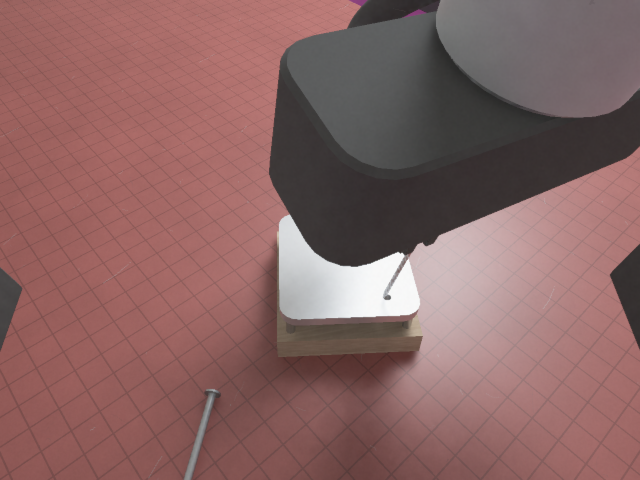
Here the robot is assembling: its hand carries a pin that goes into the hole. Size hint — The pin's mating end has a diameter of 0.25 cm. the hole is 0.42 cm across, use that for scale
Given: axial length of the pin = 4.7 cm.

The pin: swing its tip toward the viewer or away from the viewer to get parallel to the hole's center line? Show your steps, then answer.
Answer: If it were straight, the pin would be seen about 41° from end-on
It's seen about 56° from end-on
Its tail end leans 56 - 41 = 15° away from the viewer, so its tip points toward the viewer
=> Away
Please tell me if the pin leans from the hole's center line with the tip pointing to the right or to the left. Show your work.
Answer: Tip at [382, 298]
20 mm back along its center line: [399, 269]
If it were straight, that would be at [386, 272]
The difference has a component of 11.6 px to the right
At about 2.02 px/mm, that's 11.6 / 2.02 = 5.7 mm
Its tail end leans asin(5.7 / 20) = 17° that way, so its tip points to the left
=> Left
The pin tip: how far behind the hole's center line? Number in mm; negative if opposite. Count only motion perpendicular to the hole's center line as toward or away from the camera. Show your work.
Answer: Tip at [382, 298], hole at [387, 297]
Gap along the axis ≈ 0.2 mm
Pushed straight in, it lands at [382, 298]
Its miss has a component of 2.1 px toward the viewer
Scale that way ≈ 1.44 px/mm
Offset = 2.1 / 1.44 = 1.5 mm
=> -1.5
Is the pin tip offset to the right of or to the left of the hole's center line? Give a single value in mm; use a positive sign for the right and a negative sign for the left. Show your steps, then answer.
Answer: Tip at [382, 298], hole at [387, 297]
Gap along the axis ≈ 0.2 mm
Pushed straight in, it lands at [382, 298]
Its miss has a component of 4.3 px to the left
Scale that way ≈ 1.92 px/mm
Offset = 4.3 / 1.92 = 2.2 mm
=> -2.2
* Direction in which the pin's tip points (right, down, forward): [-0.35, 0.78, 0.51]
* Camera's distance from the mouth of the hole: 26.2 cm
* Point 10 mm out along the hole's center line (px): [389, 284]
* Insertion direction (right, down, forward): [-0.02, 0.73, 0.68]
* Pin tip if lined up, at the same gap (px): [387, 297]
